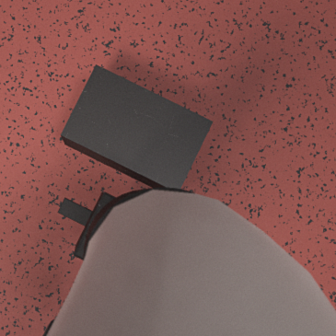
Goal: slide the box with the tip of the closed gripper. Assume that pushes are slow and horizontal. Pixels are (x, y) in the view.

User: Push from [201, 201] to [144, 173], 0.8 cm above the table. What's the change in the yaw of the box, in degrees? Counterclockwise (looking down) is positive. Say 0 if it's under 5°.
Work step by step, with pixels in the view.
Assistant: In the view, it goes mostly left.
The center of mass is at [132, 134]. Projected to the push's height, it's at [129, 137].
The push's line passes below the center of mass.
Pushing left, below the center of mass, turns it clockwise.
Answer: -13
